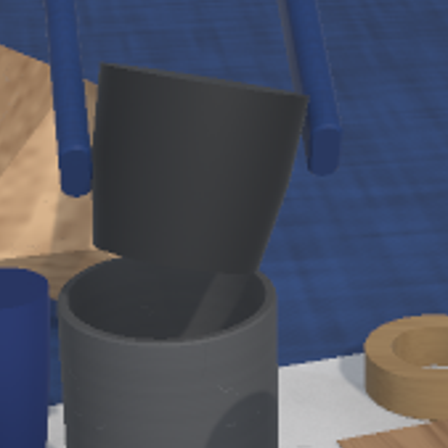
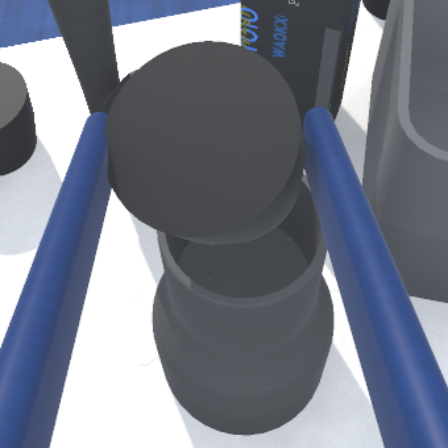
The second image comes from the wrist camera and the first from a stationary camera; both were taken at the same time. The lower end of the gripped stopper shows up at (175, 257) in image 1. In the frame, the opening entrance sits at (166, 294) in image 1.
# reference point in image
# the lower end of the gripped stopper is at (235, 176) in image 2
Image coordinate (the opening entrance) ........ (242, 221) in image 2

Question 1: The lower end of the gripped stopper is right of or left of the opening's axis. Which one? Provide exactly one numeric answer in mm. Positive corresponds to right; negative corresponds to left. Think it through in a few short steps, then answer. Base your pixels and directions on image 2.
Lower end at (235, 176), opening at (242, 221)
Gap along the axis ≈ 9.0 mm
Pushed straight in, it lands at (235, 198)
Its miss has a component of 7.1 px left
Scale that way ≈ 4.87 px/mm
Offset = 7.1 / 4.87 = 1.5 mm
So: -1.5
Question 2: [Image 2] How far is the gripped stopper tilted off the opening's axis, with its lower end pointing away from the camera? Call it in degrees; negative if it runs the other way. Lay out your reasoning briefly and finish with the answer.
Lower end at (235, 176)
20 mm back along its center line: (210, 148)
If it were straight, that would be at (234, 115)
The difference has a component of 27.7 px closer to the camera
At about 4.74 px/mm, that's 27.7 / 4.74 = 5.8 mm
Its tail end leans asin(5.8 / 20) = 17° that way, so its lower end points farther from the camera
So: 17
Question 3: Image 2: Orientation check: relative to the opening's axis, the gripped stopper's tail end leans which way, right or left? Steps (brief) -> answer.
Lower end at (235, 176)
20 mm back along its center line: (210, 148)
If it were straight, that would be at (234, 115)
The difference has a component of 23.6 px left
At about 5.79 px/mm, that's 23.6 / 5.79 = 4.1 mm
Its tail end leans asin(4.1 / 20) = 12° that way, so its lower end points right
So: Left
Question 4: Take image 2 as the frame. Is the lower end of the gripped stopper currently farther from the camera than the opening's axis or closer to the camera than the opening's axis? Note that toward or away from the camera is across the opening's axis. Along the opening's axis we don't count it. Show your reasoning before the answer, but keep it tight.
Image 2: lower end at (235, 176), opening at (242, 221)
Image 1: lower end at (175, 257), opening at (166, 294)
Let g be the gap along the axis, d the offset away from image 2's camera, and s the offset to the right in image 2
s ≈ -1.5 mm
In image 2 it looks 8.9 mm out along the axis: 0.46 g + 0.89 d + 0.01 s = 8.9
In image 1 it looks 5.8 mm out along the axis: 0.9 g - 0.43 d - 0.01 s = 5.8
Solving: g = 9.0 mm, d = 5.4 mm
So: Farther
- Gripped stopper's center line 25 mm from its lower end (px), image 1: (201, 99)
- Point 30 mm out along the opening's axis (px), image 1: (159, 119)
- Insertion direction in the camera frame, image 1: [0.04, 0.91, 0.41]
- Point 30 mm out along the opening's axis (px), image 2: (242, 137)
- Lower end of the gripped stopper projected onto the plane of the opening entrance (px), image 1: (177, 308)
